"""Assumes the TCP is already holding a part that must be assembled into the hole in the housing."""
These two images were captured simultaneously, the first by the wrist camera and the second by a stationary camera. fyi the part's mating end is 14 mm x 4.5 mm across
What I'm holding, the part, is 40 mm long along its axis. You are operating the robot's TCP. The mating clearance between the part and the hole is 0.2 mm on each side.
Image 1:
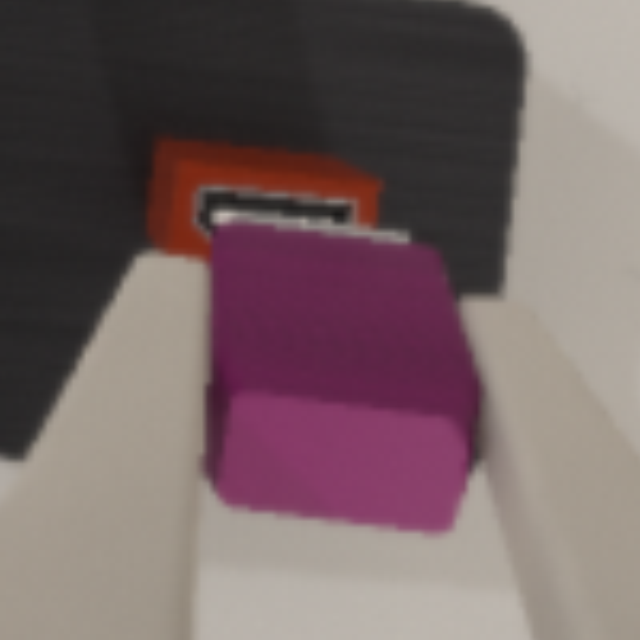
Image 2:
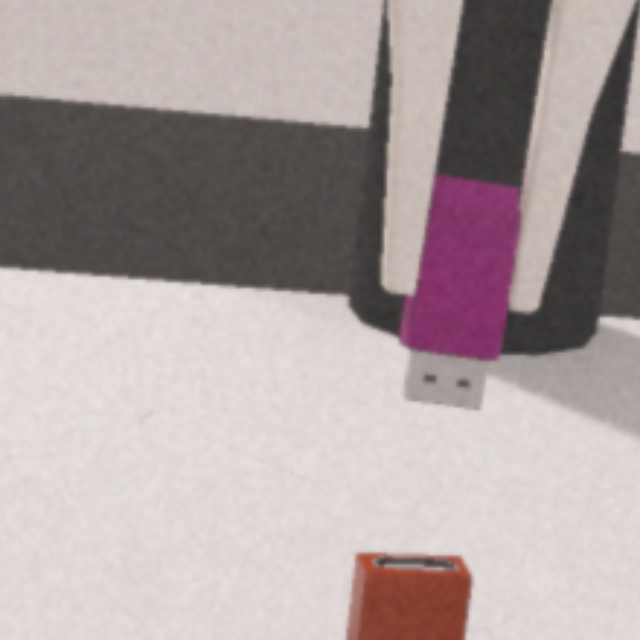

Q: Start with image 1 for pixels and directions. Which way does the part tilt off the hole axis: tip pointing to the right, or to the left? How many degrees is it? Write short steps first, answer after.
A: Tip at [316, 248]
30 mm back along its center line: [335, 396]
If it were straight, that would be at [387, 307]
The difference has a component of 50.9 px to the left
At about 15.51 px/mm, that's 50.9 / 15.51 = 3.3 mm
Its back end leans asin(3.3 / 30) = 6° that way, so its tip points to the right
Answer: right, 6°
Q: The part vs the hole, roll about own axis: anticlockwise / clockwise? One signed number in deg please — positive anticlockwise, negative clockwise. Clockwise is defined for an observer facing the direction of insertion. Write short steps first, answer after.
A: Across its tip, its midline runs from [229, 236] to [403, 259]
Matched to the hole, that would run from [228, 237] to [403, 259]
So it's rolled about 1° clockwise
Answer: -1
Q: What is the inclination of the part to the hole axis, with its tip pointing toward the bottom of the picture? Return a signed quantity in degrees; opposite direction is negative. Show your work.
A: Tip at [316, 248]
30 mm back along its center line: [335, 396]
If it were straight, that would be at [387, 307]
The difference has a component of 89.8 px toward the bottom of the picture
At about 15.87 px/mm, that's 89.8 / 15.87 = 5.7 mm
Its back end leans asin(5.7 / 30) = 11° that way, so its tip points toward the top of the picture
Answer: -11
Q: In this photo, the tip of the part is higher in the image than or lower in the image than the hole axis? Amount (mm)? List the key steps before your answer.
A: Tip at [316, 248], hole at [274, 223]
Gap along the axis ≈ 30.4 mm
Pushed straight in, it lands at [268, 207]
Its miss has a component of 16.0 px toward the top of the picture
Scale that way ≈ 10.58 px/mm
Offset = 16.0 / 10.58 = 1.5 mm
Answer: higher, 1.5 mm
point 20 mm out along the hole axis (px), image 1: [304, 250]
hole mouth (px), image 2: [414, 563]
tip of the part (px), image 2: [440, 403]
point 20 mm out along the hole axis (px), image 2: [427, 457]
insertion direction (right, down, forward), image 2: [-0.13, 0.98, 0.18]
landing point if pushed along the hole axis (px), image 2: [420, 566]
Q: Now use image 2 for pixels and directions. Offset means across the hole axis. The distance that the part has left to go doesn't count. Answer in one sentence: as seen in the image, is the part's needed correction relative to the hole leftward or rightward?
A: Its needed correction is leftward.
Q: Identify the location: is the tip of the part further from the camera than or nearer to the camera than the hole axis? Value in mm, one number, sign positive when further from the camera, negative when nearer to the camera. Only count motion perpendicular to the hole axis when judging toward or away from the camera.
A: -1.2
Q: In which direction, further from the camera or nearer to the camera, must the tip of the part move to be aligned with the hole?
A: further
